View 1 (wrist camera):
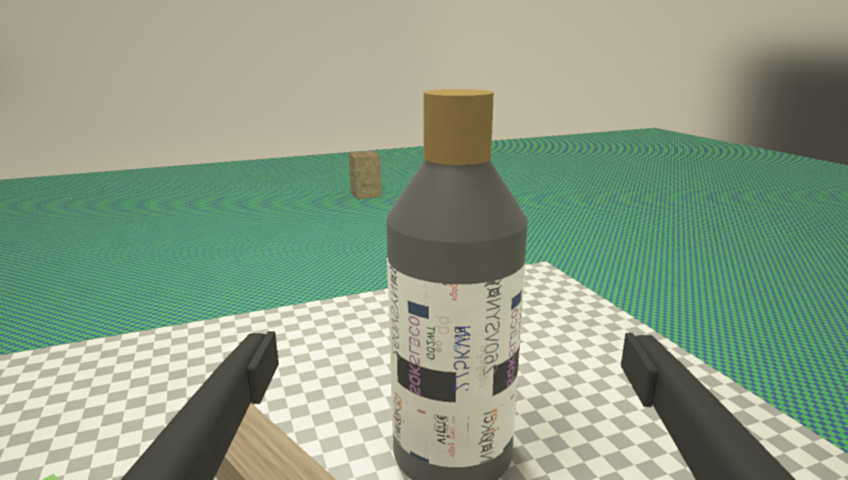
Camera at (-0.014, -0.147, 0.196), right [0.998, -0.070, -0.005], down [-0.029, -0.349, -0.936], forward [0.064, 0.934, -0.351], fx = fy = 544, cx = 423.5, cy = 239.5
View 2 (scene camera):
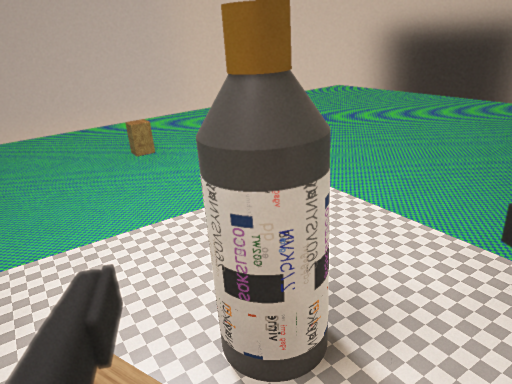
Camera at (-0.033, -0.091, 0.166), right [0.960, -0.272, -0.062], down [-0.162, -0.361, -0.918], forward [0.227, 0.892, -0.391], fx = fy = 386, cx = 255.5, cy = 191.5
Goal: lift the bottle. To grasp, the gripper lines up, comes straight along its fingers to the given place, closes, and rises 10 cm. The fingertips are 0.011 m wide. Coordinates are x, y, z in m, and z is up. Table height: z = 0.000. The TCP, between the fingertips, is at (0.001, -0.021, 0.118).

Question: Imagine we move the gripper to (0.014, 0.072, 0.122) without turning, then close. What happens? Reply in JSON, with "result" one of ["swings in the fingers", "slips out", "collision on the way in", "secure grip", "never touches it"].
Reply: {"result": "secure grip"}

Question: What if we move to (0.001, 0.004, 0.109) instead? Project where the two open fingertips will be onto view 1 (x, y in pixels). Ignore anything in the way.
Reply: (295, 329) and (585, 330)

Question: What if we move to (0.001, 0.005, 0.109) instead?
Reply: (295, 328) and (584, 329)

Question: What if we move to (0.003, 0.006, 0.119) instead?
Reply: (301, 300) and (595, 301)
